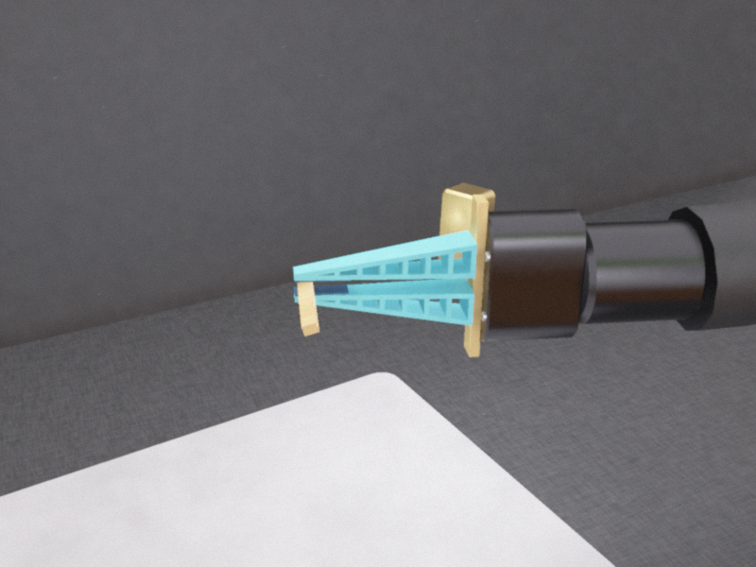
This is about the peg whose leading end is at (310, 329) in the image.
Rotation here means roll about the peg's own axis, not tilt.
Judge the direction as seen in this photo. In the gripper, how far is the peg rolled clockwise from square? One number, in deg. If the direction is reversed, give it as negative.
-15
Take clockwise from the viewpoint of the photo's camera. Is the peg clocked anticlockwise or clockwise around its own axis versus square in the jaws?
Anticlockwise
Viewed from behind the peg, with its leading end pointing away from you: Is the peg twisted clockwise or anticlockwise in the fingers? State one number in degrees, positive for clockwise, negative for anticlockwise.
+15
